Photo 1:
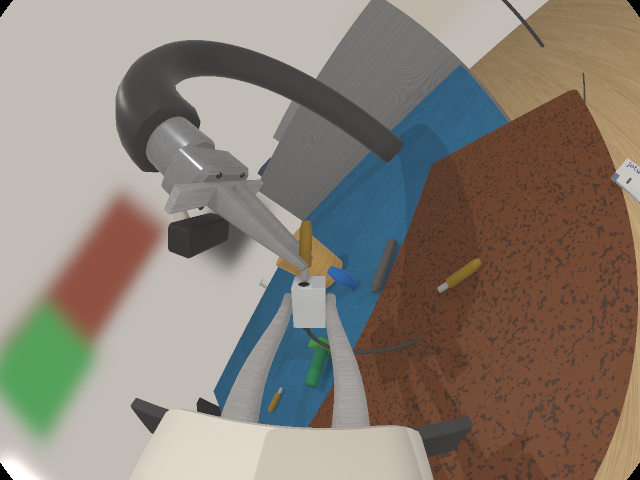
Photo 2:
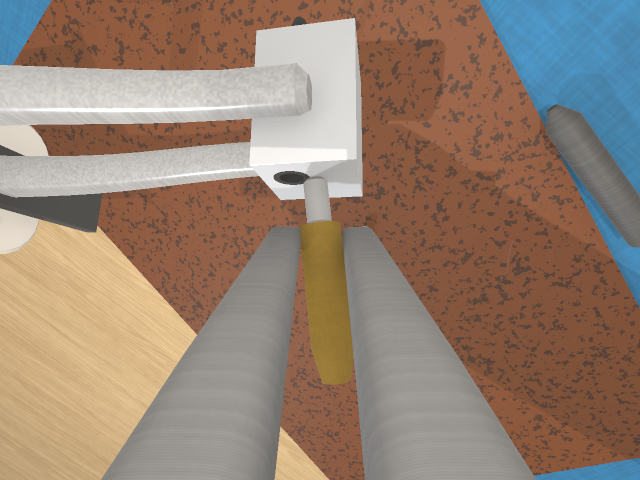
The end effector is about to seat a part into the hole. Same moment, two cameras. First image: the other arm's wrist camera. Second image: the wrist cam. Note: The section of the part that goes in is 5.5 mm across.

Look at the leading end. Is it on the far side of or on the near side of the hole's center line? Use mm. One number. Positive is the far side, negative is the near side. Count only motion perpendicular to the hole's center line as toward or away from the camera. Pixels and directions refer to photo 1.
5

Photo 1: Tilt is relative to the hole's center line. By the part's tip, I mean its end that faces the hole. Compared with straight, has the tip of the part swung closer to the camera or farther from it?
closer

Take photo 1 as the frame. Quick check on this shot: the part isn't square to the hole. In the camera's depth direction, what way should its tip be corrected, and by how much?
Away from the camera, 6°

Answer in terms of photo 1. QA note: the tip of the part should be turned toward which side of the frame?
Right

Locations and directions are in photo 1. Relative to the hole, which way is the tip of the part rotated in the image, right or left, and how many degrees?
Left, 3 degrees
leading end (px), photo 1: [304, 280]
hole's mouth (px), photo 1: [303, 284]
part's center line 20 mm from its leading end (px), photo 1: [305, 253]
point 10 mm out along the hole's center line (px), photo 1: [303, 271]
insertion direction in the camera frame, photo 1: [0.01, 0.97, 0.24]
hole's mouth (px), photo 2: [291, 178]
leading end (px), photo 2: [314, 179]
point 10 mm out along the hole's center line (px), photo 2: [290, 220]
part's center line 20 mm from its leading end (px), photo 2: [324, 266]
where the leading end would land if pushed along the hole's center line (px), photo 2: [315, 176]
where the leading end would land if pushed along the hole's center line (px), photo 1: [304, 281]

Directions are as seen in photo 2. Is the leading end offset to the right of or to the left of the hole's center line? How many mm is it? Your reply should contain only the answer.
5 mm right

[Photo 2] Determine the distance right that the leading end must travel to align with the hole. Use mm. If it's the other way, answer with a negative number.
-5
